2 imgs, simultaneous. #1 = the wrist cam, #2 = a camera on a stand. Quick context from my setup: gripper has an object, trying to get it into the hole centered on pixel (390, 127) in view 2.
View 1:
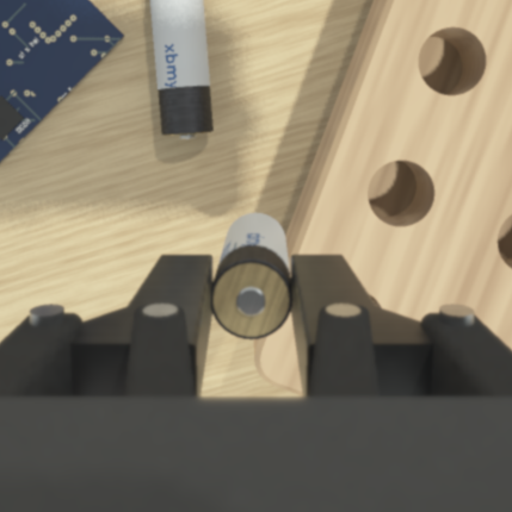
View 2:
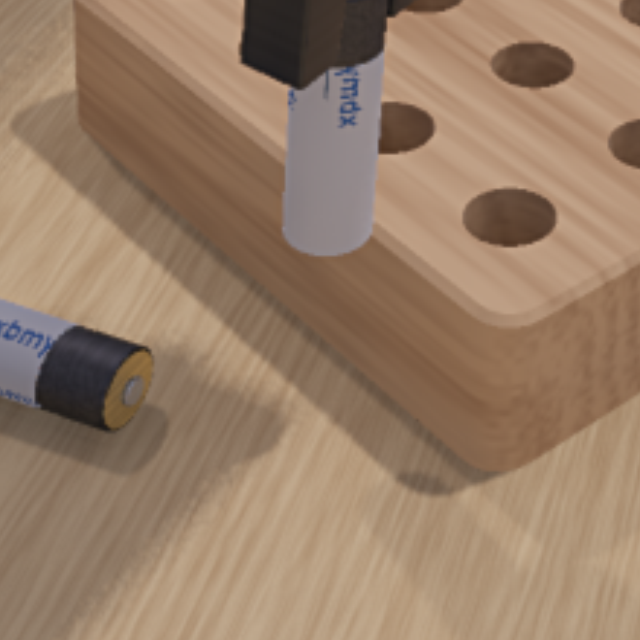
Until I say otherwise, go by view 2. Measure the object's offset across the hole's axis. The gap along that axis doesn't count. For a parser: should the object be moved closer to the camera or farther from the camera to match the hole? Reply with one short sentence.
It should be moved farther from the camera.

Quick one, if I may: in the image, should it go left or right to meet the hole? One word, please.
right

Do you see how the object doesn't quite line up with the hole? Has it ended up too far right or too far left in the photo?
It's ended up too far left.

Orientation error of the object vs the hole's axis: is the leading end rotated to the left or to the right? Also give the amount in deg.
Left, 1°

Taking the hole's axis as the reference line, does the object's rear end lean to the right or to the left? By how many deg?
Right, 1°

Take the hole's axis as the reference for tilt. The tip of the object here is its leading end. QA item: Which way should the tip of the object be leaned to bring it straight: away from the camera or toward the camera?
The tip should be leaned 2° toward the camera.

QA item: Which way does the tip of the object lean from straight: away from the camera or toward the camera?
The tip leans 2° away from the camera.
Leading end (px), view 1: [255, 242]
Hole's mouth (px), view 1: [401, 193]
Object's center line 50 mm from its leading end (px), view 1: [251, 300]
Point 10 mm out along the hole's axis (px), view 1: [409, 197]
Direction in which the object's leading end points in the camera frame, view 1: [0.02, -0.13, 0.99]
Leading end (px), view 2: [327, 228]
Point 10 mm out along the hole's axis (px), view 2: [391, 81]
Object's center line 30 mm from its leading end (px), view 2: [336, 80]
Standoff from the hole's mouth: 5 mm
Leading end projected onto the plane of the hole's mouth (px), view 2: [327, 254]
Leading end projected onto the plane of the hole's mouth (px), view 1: [255, 238]
